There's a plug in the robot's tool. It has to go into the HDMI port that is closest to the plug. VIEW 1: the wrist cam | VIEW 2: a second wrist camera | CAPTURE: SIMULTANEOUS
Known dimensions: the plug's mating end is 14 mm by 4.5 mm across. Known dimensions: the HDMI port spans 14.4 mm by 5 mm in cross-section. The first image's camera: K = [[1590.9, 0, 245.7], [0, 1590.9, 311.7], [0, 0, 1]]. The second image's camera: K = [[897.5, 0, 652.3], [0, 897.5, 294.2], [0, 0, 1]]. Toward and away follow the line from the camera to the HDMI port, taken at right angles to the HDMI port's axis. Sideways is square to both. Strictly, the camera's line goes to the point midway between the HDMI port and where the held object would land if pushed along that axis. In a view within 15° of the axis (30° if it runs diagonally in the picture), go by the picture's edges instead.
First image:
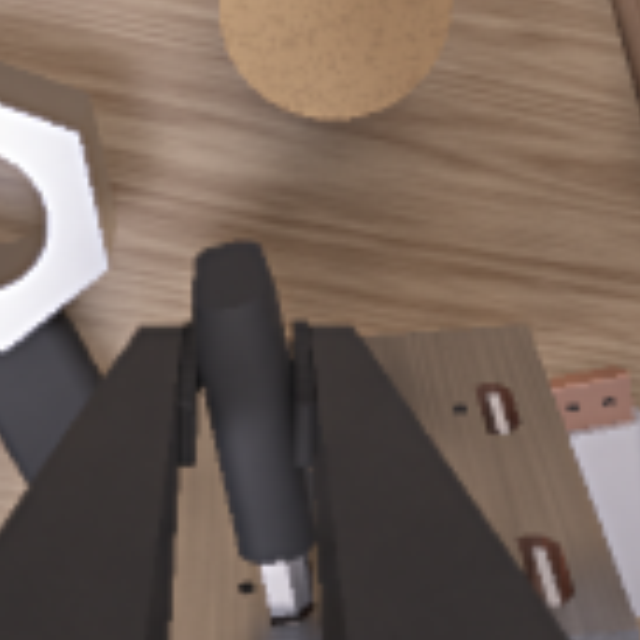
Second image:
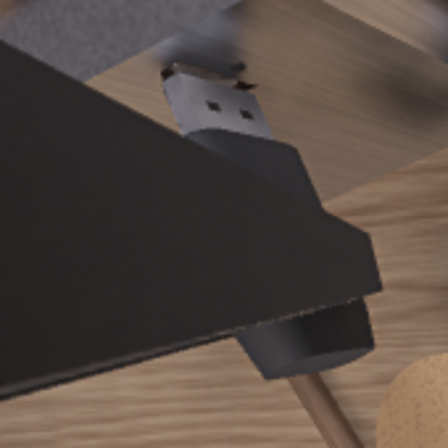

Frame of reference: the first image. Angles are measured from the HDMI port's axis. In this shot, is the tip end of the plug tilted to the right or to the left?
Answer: It's tilted to the right.

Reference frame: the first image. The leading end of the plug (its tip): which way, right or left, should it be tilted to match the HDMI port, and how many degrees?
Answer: Left, 5.8°

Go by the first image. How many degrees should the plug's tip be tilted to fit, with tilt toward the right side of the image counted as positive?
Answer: -5.8°

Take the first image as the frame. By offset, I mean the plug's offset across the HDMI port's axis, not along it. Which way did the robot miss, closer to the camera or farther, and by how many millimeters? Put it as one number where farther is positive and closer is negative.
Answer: -1 mm

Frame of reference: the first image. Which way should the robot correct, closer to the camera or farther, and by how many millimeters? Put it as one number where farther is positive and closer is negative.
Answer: +1 mm
